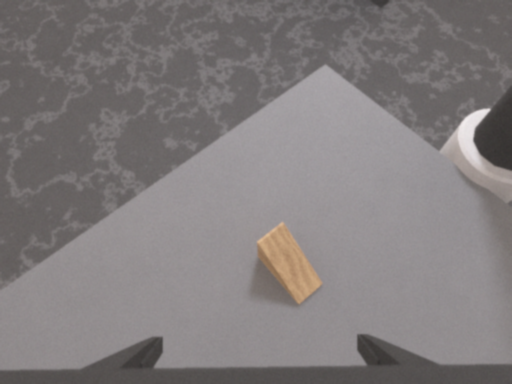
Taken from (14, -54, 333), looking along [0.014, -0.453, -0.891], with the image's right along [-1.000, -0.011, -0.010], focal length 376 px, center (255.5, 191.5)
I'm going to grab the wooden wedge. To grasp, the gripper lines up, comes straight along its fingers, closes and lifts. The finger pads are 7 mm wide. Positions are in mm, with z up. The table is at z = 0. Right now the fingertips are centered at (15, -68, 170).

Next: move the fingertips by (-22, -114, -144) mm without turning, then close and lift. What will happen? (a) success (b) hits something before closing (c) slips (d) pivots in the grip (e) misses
c

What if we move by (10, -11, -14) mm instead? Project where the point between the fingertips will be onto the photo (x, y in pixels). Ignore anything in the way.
(236, 320)

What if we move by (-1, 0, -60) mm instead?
(261, 353)

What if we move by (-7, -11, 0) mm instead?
(275, 315)

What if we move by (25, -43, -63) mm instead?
(219, 276)

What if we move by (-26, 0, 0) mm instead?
(325, 344)

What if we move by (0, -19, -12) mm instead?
(260, 301)

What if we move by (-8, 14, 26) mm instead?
(283, 381)
